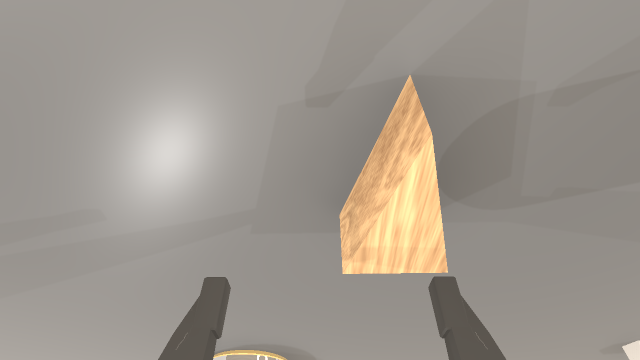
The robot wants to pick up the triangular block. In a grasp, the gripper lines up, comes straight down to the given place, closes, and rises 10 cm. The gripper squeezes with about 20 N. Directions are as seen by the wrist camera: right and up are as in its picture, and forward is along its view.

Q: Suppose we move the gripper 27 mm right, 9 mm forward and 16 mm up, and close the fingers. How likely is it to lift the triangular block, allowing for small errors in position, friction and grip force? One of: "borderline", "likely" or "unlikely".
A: borderline
